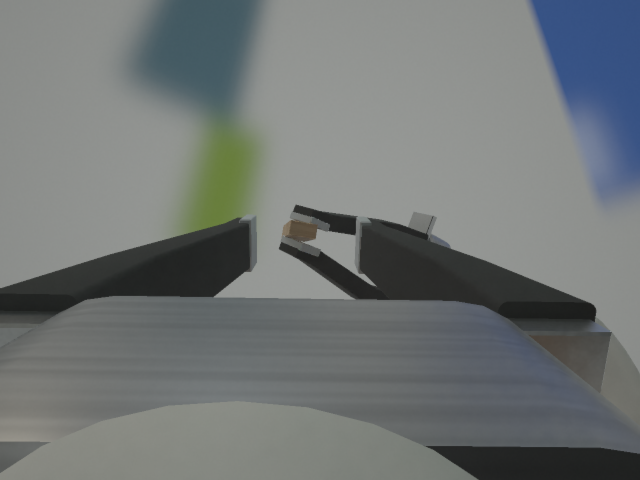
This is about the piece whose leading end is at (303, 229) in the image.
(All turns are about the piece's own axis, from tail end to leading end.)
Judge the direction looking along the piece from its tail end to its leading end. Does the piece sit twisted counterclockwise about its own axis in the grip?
No
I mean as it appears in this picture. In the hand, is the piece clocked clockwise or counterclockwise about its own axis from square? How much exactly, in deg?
Counterclockwise, 11°
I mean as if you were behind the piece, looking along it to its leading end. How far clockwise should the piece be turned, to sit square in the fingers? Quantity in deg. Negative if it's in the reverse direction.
-11
